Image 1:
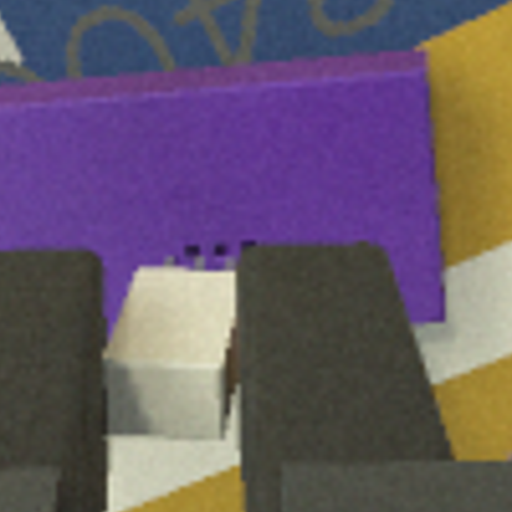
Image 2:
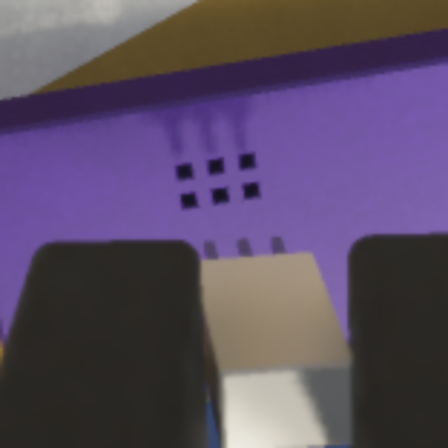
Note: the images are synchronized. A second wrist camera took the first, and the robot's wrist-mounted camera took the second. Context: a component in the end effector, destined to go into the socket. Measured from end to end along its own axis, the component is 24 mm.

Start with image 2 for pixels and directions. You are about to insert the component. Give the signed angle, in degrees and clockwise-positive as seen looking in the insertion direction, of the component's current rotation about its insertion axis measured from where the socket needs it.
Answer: +6°
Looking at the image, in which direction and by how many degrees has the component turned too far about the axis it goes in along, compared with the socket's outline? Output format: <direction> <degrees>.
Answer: clockwise 6
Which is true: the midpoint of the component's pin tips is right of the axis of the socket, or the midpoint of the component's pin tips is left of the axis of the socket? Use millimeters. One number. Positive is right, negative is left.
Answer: 0
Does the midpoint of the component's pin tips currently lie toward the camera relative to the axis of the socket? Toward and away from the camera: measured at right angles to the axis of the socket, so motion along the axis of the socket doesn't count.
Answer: No
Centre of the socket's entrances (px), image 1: (222, 263)
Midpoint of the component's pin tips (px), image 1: (201, 275)
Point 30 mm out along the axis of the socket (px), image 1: (181, 412)
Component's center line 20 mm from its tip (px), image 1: (170, 376)
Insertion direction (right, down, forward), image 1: [0.14, -0.33, 0.93]
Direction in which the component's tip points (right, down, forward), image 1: [0.14, -0.33, 0.93]
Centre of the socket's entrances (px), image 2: (217, 181)
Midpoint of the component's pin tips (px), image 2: (242, 258)
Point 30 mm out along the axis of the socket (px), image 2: (266, 345)
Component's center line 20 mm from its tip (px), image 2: (278, 378)
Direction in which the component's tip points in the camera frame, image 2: [-0.12, -0.36, 0.92]
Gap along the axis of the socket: 10 mm
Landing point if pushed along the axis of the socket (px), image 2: (228, 211)
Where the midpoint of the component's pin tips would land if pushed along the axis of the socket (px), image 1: (213, 235)
